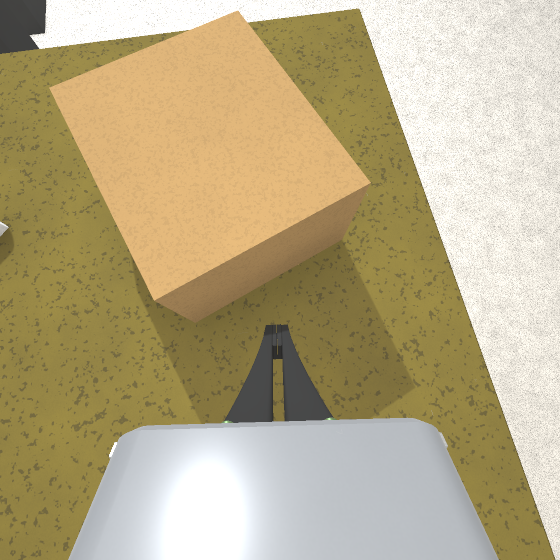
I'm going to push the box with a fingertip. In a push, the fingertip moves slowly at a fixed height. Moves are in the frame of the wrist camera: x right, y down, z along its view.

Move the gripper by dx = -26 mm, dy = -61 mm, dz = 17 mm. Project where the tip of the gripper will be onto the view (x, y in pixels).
[234, 224]

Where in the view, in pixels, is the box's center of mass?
[215, 174]

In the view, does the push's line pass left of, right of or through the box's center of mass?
Through it

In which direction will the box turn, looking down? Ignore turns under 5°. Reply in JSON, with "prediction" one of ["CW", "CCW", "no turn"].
{"prediction": "no turn"}

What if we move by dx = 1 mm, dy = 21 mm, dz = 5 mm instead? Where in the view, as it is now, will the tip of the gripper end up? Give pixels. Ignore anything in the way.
[278, 366]
